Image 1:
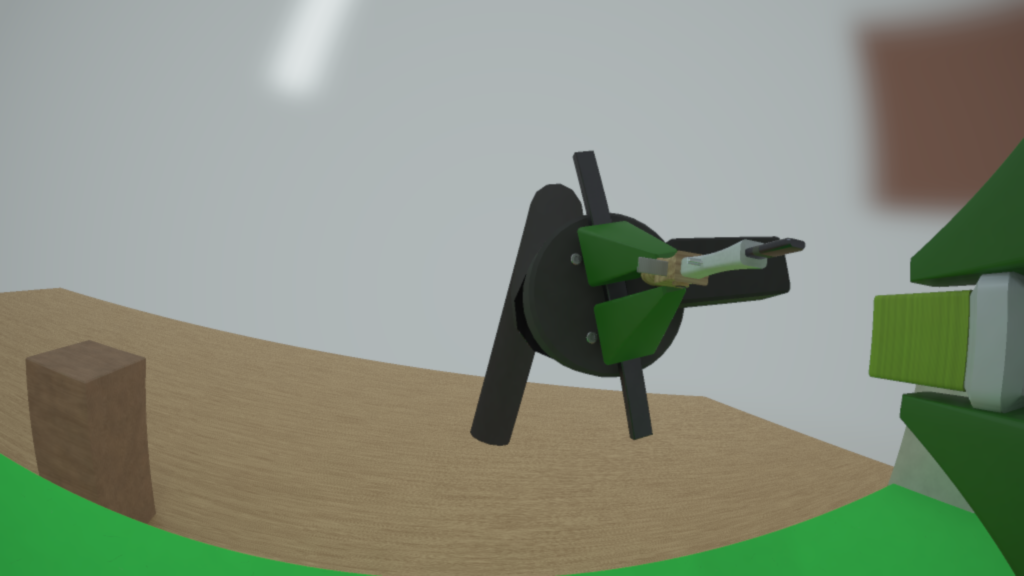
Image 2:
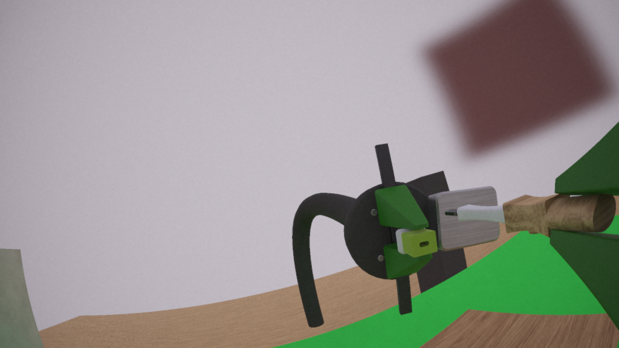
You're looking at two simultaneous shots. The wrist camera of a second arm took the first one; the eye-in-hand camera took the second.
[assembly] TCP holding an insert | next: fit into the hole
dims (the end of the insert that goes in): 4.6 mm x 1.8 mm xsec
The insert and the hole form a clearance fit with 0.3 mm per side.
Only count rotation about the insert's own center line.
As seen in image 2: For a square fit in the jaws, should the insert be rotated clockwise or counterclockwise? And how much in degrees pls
18° clockwise
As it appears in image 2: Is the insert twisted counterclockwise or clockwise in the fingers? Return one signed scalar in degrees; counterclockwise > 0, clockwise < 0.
18
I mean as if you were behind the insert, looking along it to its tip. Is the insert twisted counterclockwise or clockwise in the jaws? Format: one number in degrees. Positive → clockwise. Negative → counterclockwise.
-18
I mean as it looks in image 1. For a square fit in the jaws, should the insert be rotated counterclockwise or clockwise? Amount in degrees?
18° counterclockwise
